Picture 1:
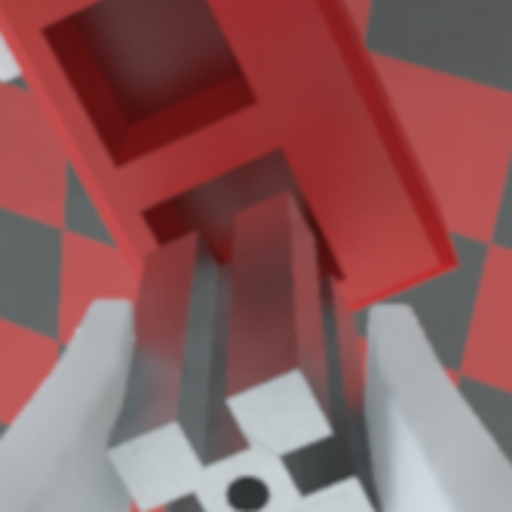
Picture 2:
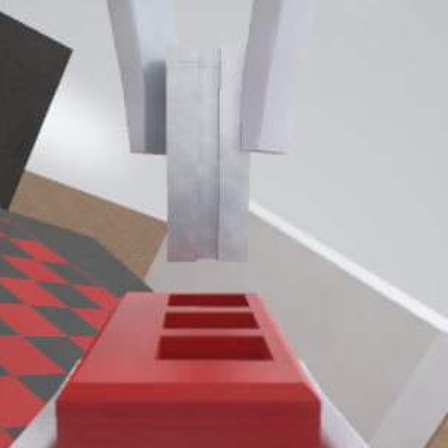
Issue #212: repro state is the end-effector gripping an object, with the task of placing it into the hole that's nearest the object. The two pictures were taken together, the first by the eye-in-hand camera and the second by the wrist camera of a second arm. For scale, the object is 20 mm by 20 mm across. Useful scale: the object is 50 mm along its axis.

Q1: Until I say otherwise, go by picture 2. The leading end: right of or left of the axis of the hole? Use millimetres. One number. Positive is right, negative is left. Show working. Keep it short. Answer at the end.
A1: Leading end at (206, 257), hole at (207, 300)
Gap along the axis ≈ 11.0 mm
Pushed straight in, it lands at (206, 299)
Its miss has a component of 1.2 px left
Scale that way ≈ 3.78 px/mm
Offset = 1.2 / 3.78 = 0.3 mm
Answer: -0.3
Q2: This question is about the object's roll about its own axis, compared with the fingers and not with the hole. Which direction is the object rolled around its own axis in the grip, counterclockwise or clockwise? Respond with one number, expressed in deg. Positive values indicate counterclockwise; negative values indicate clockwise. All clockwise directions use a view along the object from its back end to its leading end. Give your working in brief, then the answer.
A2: Across its leading end, its midline runs from (168, 257) to (245, 257)
Square in the fingers, that would run from (173, 255) to (242, 259)
So it's rolled about 27° counterclockwise
Answer: 27
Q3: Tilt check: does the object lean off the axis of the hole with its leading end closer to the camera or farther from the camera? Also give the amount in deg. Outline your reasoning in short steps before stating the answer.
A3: If it were straight, the object would be seen about 84° from end-on
It's seen about 84° from end-on
Its back end leans 84 - 84 = 0°
Answer: 0 degrees
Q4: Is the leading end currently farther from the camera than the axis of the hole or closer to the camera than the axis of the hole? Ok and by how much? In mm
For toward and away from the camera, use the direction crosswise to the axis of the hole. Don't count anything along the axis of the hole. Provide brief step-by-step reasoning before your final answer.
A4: Picture 2: leading end at (206, 257), hole at (207, 300)
Picture 1: leading end at (251, 288), hole at (243, 245)
Let g be the gap along the axis, d the offset away from picture 2's camera, and s the offset to the right in picture 2
s ≈ -0.3 mm
In picture 2 it looks 11.2 mm out along the axis: 0.99 g + 0.16 d = 11.2
In picture 1 it looks 5.4 mm out along the axis: 0.37 g + 0.83 d + 0.41 s = 5.4
Solving: g = 11.0 mm, d = 1.7 mm
Answer: 1.7 mm farther
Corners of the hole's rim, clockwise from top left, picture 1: (138, 211), (281, 146), (347, 279), (208, 339)
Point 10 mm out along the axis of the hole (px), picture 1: (243, 274)
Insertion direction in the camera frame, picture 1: [0.01, -0.37, 0.93]
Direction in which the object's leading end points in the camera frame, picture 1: [0.01, -0.37, 0.93]
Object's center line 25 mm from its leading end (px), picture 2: (207, 158)
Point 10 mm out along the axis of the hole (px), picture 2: (208, 262)
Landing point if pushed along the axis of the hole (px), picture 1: (251, 256)
